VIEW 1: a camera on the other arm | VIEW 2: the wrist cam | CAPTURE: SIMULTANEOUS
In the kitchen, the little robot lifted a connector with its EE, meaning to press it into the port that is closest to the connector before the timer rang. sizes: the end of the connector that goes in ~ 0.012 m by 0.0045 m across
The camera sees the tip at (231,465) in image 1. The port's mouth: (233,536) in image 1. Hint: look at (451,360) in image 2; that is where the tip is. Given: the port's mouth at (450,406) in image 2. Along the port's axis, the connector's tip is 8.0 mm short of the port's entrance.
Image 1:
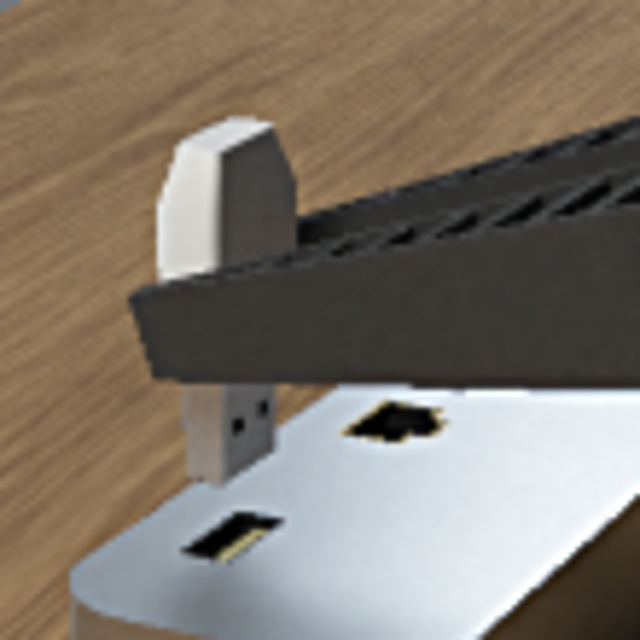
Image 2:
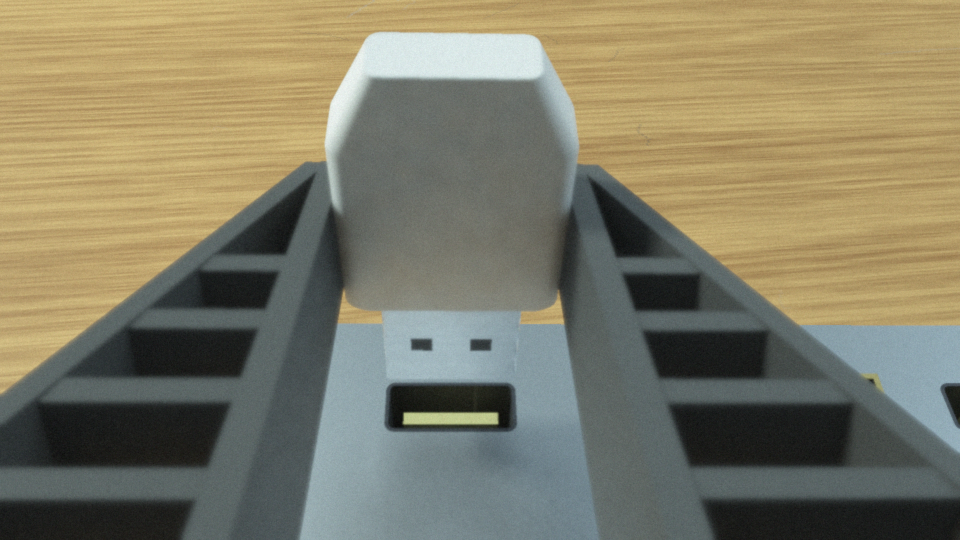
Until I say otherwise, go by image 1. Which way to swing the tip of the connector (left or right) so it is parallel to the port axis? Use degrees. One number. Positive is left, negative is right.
-0.3
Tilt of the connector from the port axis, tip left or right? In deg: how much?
left, 0.3°
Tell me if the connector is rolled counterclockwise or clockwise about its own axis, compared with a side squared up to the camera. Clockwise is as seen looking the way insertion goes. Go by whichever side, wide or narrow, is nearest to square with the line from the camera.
clockwise
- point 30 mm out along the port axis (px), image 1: (227,261)
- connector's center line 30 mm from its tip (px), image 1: (227,184)
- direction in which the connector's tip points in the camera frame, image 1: [-0.06, 0.89, 0.46]
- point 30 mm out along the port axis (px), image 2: (451,195)
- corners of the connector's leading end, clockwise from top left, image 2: (389,341), (512,342), (514,380), (387,380)
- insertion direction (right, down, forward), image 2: [-0.03, 0.66, 0.75]
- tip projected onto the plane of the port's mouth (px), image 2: (451,406)
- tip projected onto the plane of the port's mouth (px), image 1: (233,536)
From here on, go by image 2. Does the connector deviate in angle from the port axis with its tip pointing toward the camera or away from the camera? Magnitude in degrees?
away, 0.3°
